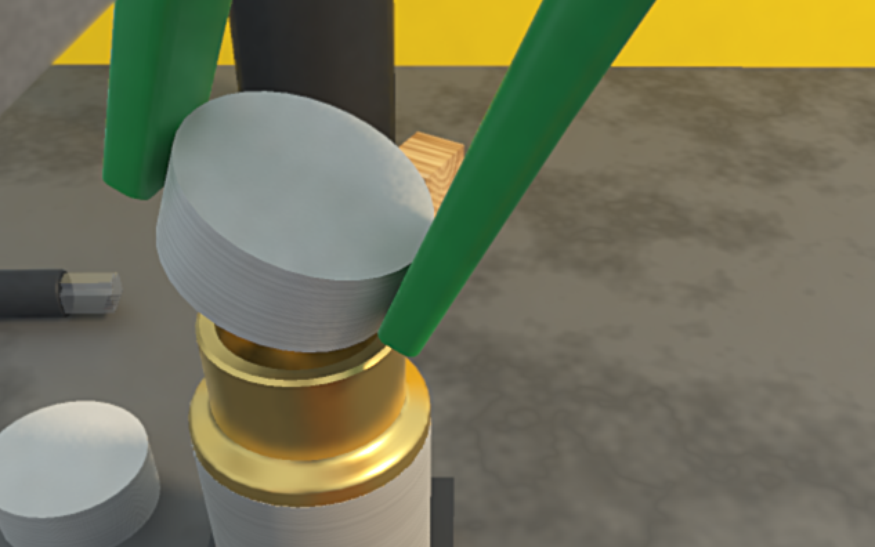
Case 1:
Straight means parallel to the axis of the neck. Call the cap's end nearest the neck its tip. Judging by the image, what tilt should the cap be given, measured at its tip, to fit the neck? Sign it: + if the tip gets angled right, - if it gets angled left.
18°
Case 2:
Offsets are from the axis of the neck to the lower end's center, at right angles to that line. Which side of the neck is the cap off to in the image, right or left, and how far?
Left, 1.8 mm
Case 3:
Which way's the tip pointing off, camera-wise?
Away from the camera.
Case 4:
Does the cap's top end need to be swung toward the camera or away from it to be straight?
The top end needs to be swung away from the camera.
